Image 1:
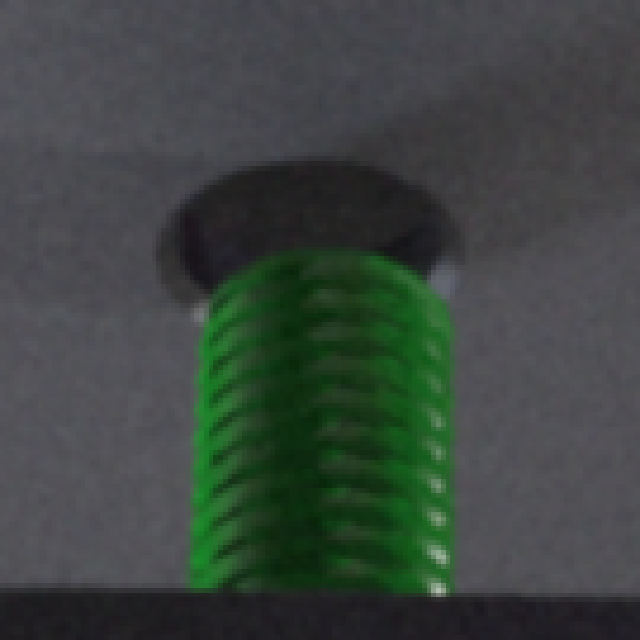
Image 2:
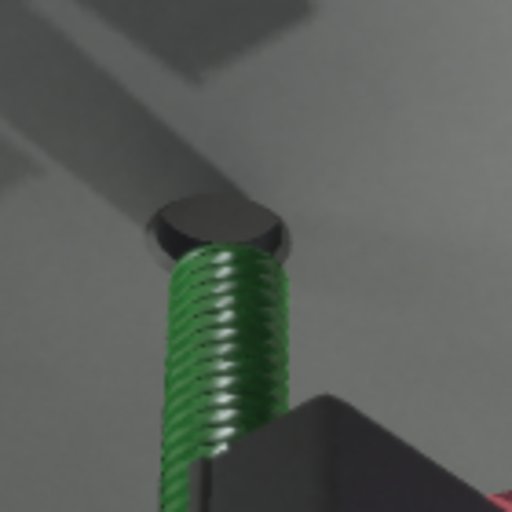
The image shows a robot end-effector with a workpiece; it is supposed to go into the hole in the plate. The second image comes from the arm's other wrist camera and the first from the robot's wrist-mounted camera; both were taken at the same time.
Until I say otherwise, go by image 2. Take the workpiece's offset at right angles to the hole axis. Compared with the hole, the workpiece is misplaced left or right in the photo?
Right
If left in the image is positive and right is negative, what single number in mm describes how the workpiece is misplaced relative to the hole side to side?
-0.9 mm
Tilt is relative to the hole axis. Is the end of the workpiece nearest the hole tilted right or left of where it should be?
left
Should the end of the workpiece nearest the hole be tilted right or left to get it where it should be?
right
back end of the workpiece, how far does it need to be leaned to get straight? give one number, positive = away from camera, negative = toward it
+4°
